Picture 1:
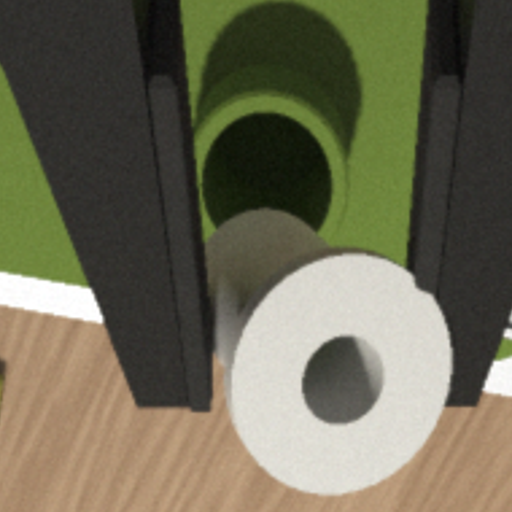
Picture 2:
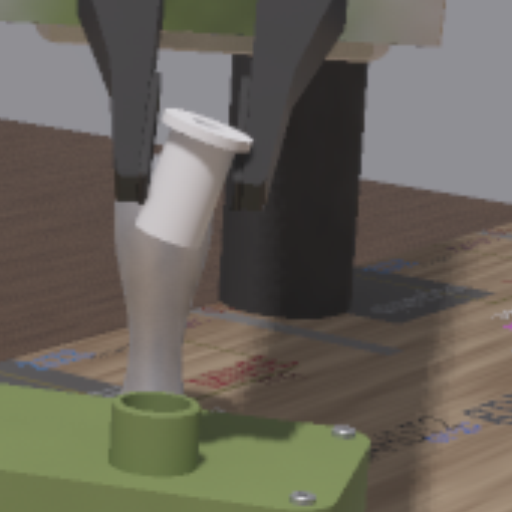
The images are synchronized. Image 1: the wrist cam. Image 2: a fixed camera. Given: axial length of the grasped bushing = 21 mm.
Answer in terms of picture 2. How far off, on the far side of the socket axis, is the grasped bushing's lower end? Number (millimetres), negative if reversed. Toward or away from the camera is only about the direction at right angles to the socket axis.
0.1
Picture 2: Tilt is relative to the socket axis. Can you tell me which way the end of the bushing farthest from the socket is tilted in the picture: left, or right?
Right
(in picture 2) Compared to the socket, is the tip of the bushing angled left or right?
Left.
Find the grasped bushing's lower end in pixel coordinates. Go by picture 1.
(262, 292)
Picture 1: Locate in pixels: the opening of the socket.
(267, 187)
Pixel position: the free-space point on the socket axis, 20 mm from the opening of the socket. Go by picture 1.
(263, 250)
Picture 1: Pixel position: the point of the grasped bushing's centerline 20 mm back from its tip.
(337, 374)
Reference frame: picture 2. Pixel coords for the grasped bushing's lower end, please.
(167, 235)
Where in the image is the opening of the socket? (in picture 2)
(156, 402)
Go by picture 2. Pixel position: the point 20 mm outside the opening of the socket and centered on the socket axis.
(162, 295)
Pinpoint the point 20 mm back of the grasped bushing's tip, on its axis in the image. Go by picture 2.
(206, 132)
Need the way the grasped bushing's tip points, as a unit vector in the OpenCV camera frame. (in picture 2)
[-0.33, 0.93, 0.18]
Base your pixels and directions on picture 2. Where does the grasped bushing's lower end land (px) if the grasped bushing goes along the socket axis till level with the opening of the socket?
(157, 402)
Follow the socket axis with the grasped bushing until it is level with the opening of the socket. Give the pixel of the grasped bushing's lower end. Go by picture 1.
(268, 186)
